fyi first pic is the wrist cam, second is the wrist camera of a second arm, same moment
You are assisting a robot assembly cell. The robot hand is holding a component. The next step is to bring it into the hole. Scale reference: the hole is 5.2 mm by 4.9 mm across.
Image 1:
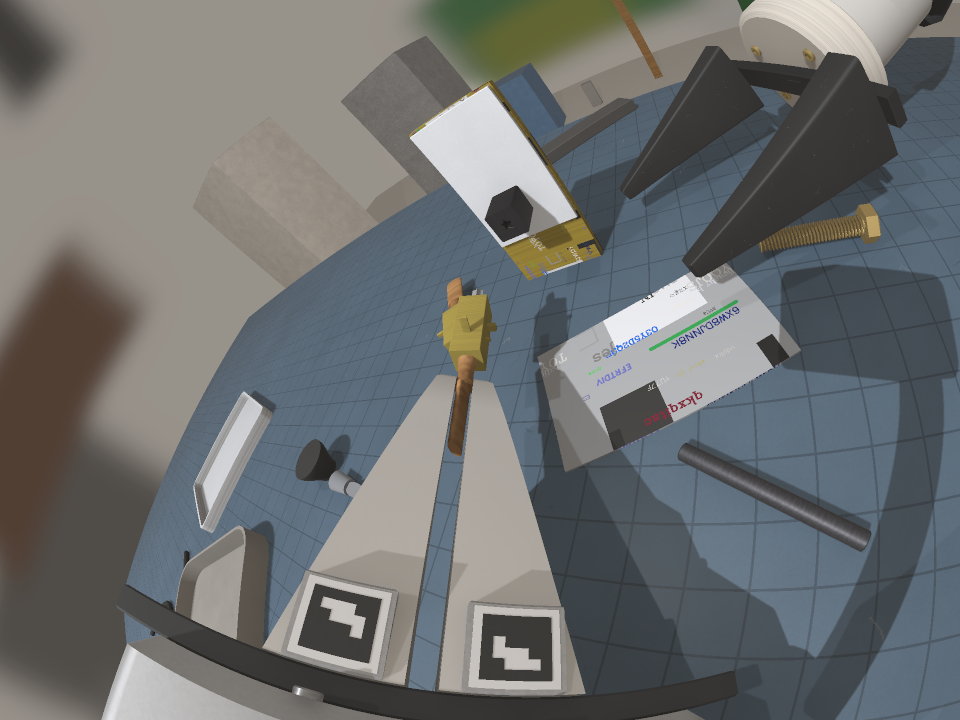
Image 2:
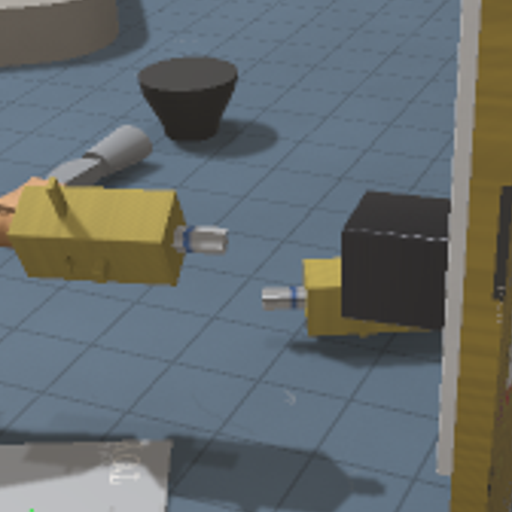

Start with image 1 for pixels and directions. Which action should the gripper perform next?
Swing the component's tail end 5° left and 3° away from the camera, pivoting on its leading end. Turn it 26° counterclockwise, as seen from its tail end. Move the component 4 mm right and 16 mm towards the camera. Then push it straight in.
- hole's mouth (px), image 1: (506, 224)
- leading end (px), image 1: (478, 291)
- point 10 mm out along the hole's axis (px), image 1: (503, 239)
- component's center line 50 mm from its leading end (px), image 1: (461, 404)
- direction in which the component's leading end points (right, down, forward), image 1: [0.10, -0.80, 0.60]
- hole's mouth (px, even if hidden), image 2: (354, 253)
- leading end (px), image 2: (225, 241)
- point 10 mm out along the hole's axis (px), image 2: (285, 245)
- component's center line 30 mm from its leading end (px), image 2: (46, 232)
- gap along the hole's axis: 25 mm
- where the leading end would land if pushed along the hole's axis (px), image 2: (379, 260)
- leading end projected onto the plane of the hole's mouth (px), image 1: (489, 251)
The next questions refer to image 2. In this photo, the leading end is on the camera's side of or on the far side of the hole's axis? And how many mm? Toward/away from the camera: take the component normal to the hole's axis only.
far side, 17 mm
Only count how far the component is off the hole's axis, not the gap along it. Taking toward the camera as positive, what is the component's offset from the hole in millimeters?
-17 mm
